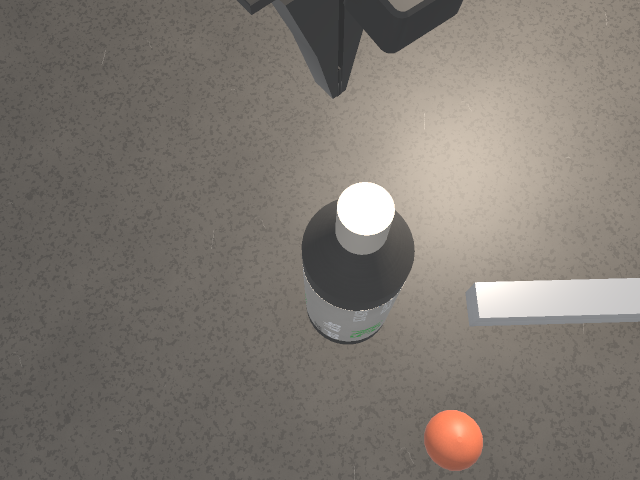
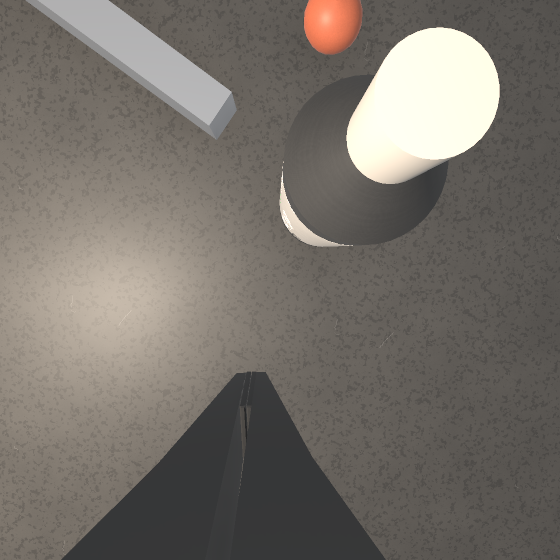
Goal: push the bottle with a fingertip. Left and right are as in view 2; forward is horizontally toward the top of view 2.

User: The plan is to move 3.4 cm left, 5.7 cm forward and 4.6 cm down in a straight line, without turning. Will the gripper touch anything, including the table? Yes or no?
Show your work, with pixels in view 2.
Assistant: Path of the gripper's tip: [252, 392] to [186, 233]
Height above the table: 15.7 cm to 11.1 cm
Nothing is in the way.
Answer: No
